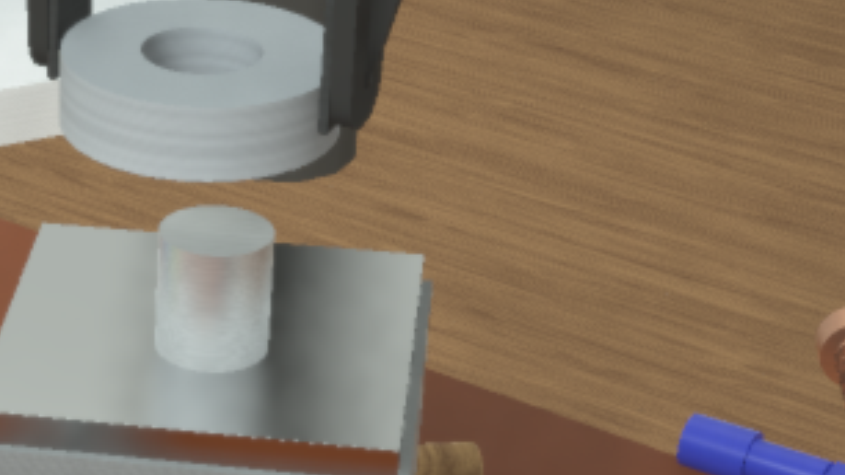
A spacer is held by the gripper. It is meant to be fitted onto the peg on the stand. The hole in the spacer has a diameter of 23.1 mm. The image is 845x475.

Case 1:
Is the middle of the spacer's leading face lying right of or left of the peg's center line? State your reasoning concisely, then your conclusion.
Bottom at (198, 123), peg at (216, 230)
Gap along the axis ≈ 21.3 mm
Pushed straight on, it lands at (194, 223)
Its miss has a component of 22.3 px left
Scale that way ≈ 5.18 px/mm
Offset = 22.3 / 5.18 = 4.3 mm
=> Left
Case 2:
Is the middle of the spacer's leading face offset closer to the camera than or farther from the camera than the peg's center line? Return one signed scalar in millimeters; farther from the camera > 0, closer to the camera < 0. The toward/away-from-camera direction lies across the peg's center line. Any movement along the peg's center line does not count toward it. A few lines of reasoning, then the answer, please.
Bottom at (198, 123), peg at (216, 230)
Gap along the axis ≈ 21.3 mm
Pushed straight on, it lands at (194, 223)
Its miss has a component of 6.3 px farther from the camera
Scale that way ≈ 2.27 px/mm
Offset = 6.3 / 2.27 = 2.8 mm
=> 2.8
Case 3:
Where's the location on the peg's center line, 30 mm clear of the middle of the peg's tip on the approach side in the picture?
(223, 87)
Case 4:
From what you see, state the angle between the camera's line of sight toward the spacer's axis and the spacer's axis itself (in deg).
66°
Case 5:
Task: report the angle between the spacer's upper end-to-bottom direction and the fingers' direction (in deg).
0°
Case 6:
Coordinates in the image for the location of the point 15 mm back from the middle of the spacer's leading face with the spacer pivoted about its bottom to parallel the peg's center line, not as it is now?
(201, 50)
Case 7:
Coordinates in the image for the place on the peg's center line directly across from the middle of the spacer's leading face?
(221, 129)
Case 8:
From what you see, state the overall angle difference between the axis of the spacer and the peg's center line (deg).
0°
